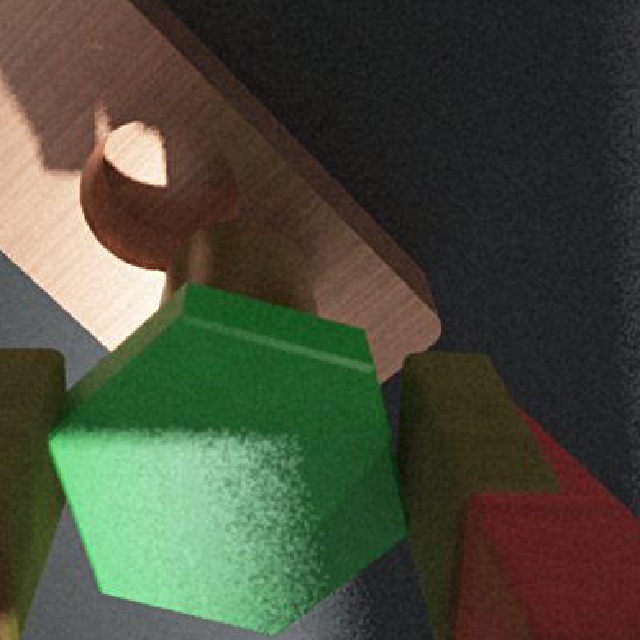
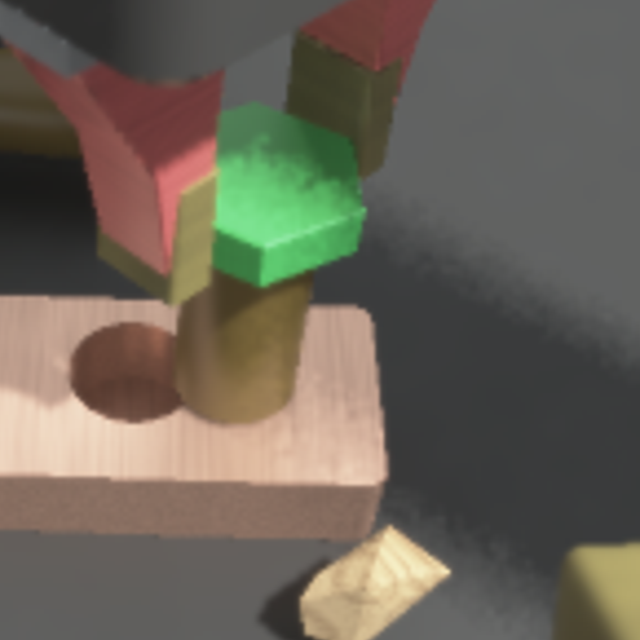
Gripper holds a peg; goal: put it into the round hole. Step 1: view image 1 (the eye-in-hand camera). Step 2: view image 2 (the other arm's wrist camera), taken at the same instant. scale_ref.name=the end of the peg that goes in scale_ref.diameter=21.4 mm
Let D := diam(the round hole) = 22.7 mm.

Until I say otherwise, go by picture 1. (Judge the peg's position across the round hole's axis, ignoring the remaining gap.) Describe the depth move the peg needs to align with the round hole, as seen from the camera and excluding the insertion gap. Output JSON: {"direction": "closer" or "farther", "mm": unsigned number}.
{"direction": "closer", "mm": 10}
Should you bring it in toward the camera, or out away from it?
In toward the camera
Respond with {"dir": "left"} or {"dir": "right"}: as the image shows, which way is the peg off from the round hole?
{"dir": "right"}
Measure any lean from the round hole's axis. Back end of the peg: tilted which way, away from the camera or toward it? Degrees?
Toward the camera, 3°
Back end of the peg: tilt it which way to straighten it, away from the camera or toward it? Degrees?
Away from the camera, 3°
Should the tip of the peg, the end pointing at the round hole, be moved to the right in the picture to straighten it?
Yes
